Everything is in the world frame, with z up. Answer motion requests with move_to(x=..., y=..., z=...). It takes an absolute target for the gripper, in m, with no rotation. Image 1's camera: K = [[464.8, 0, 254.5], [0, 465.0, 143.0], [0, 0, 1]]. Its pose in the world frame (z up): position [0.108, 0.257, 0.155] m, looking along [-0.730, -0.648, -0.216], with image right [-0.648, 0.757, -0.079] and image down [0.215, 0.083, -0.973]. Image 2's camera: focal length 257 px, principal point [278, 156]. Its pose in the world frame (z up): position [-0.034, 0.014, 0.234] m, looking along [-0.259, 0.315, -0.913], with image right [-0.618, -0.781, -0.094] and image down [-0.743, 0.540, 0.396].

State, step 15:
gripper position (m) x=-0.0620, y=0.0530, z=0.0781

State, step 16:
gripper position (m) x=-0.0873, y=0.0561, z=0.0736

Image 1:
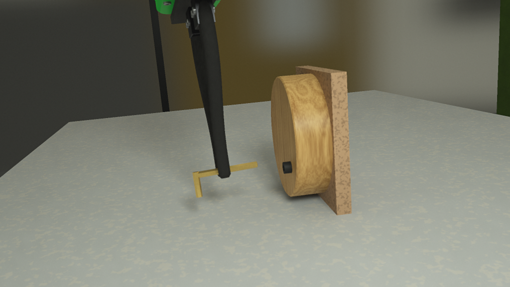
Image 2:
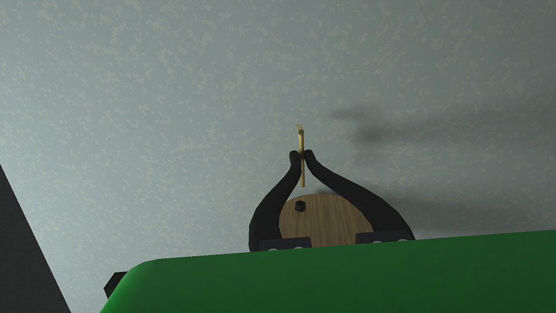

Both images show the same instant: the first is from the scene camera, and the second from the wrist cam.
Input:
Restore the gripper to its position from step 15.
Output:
move_to(x=-0.0620, y=0.0530, z=0.0781)
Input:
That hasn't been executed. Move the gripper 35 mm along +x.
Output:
move_to(x=-0.0523, y=0.0561, z=0.0736)
